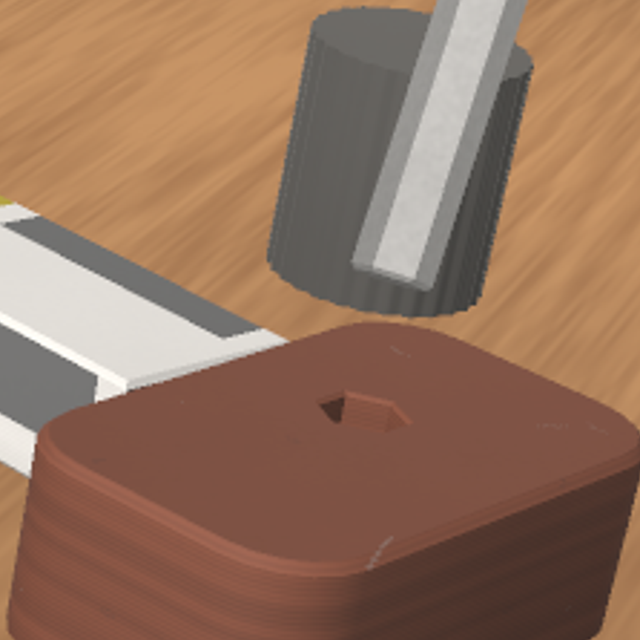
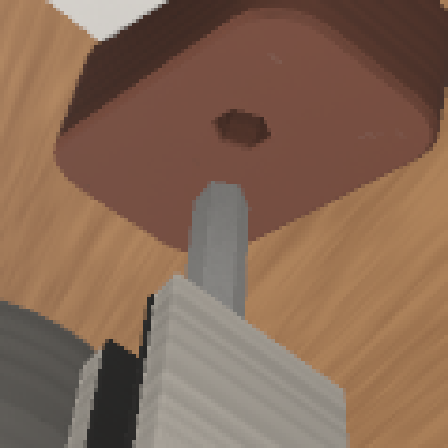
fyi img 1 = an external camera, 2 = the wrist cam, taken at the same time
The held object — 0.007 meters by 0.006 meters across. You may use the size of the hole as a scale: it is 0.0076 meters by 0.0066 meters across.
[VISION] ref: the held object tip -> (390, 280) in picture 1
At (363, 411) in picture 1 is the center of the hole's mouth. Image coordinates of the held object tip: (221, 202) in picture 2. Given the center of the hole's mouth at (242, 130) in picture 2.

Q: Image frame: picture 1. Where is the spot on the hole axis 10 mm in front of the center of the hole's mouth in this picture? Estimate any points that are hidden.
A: (387, 301)
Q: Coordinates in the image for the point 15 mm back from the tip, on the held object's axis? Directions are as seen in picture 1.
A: (448, 104)
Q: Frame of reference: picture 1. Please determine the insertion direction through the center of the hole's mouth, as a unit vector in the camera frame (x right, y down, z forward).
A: [-0.13, 0.88, 0.45]
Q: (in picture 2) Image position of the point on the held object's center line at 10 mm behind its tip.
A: (218, 245)
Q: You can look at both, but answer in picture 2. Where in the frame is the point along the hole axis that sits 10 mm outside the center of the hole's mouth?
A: (226, 191)
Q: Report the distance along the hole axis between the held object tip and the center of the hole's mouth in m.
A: 0.012 m
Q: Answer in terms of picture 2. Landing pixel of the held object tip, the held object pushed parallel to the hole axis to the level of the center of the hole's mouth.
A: (241, 129)
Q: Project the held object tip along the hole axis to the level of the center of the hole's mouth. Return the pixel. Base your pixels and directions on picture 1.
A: (362, 411)
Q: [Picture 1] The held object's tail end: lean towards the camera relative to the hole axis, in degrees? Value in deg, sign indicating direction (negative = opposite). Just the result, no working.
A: -25
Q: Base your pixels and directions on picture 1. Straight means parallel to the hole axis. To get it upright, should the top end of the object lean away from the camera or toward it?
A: toward
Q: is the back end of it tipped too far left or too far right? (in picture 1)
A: right
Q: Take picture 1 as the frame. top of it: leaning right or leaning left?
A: right
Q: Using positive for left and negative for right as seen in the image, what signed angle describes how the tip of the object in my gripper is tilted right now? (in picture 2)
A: 5°
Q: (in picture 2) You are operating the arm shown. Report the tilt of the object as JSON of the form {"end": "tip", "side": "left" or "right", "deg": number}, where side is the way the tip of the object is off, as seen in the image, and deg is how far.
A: {"end": "tip", "side": "left", "deg": 5}
